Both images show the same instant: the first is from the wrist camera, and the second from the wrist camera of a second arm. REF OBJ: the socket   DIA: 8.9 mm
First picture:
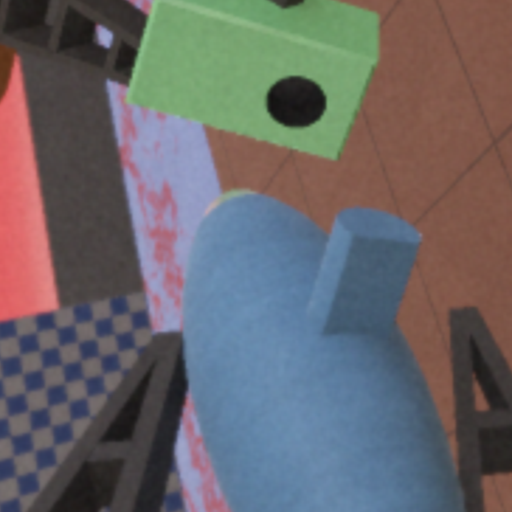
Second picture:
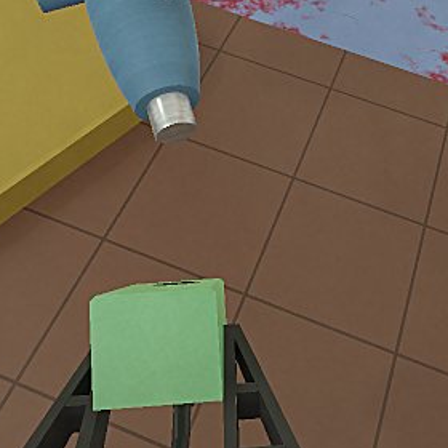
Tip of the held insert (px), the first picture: (236, 217)
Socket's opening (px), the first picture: (296, 102)
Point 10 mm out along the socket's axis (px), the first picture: (291, 139)
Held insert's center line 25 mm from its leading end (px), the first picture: (283, 330)
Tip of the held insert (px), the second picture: (176, 133)
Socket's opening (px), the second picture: (177, 283)
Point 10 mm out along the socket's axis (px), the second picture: (174, 229)
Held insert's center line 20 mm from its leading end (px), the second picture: (150, 44)
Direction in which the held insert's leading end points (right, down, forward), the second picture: [0.30, 0.89, -0.35]
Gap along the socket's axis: 27.3 mm
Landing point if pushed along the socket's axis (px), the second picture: (184, 284)
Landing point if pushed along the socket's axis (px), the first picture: (258, 103)
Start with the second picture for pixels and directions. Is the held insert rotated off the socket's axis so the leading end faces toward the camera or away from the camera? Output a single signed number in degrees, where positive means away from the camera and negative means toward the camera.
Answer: -16
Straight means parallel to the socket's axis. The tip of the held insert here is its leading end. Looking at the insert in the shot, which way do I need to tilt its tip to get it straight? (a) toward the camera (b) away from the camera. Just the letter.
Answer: b
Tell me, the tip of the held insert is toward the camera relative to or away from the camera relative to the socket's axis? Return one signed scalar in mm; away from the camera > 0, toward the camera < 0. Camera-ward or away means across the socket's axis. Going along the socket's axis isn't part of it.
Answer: -5.3
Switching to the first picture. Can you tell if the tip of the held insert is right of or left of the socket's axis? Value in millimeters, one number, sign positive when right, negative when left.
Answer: -5.3
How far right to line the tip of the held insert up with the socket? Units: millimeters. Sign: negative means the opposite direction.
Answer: +5.3
